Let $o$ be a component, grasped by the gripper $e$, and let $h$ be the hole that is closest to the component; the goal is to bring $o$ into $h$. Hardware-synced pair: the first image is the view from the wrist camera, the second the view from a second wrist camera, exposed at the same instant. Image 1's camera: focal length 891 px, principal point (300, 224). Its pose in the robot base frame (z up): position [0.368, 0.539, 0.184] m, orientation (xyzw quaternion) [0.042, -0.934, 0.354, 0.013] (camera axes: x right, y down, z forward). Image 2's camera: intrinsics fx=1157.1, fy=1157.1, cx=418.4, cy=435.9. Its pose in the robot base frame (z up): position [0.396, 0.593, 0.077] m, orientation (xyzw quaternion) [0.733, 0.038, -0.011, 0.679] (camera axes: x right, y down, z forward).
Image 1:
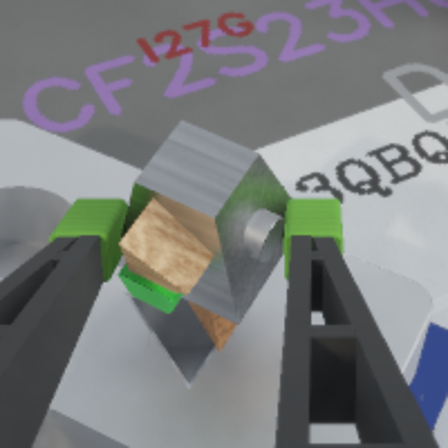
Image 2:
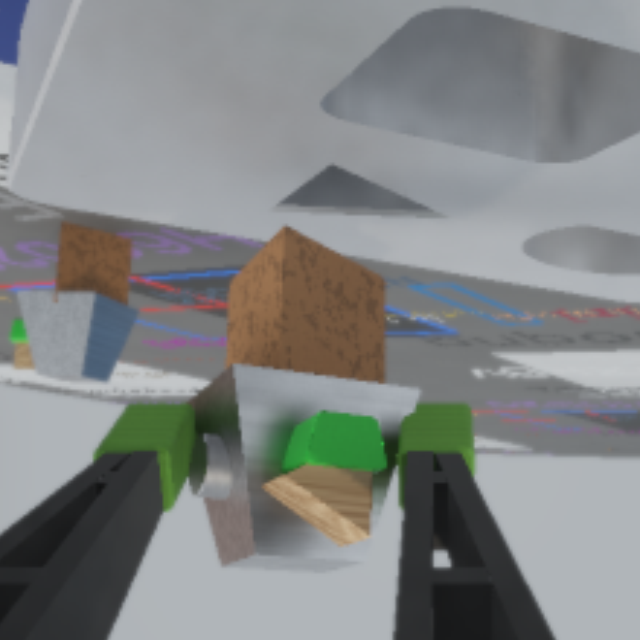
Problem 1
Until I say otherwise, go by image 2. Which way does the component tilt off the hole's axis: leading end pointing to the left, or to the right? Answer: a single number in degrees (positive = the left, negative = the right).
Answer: 3
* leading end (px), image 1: (221, 293)
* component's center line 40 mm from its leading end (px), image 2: (292, 546)
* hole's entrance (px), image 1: (189, 321)
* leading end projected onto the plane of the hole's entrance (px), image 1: (221, 319)
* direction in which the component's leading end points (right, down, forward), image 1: [0.02, 0.54, 0.84]
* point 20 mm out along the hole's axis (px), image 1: (185, 260)
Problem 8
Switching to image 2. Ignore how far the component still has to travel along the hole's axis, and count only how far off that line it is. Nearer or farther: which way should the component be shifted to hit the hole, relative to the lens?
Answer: Nearer
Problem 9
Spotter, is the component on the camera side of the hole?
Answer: No
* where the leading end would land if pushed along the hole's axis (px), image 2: (305, 198)
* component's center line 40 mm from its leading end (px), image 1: (199, 176)
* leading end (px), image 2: (300, 261)
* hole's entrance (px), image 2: (351, 199)
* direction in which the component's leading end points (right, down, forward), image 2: [0.00, -0.97, 0.23]
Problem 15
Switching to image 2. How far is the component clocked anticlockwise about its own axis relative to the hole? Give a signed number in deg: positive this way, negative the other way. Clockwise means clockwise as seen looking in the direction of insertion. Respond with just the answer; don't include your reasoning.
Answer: -2
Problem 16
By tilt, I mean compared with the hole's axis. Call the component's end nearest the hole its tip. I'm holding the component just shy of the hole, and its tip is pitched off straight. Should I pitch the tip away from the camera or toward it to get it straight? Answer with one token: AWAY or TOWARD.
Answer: TOWARD
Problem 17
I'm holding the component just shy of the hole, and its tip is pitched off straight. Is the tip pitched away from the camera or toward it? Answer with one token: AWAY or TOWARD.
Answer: AWAY
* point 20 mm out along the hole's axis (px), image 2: (340, 341)
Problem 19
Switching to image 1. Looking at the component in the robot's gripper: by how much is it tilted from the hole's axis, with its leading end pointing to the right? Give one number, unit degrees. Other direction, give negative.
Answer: 5
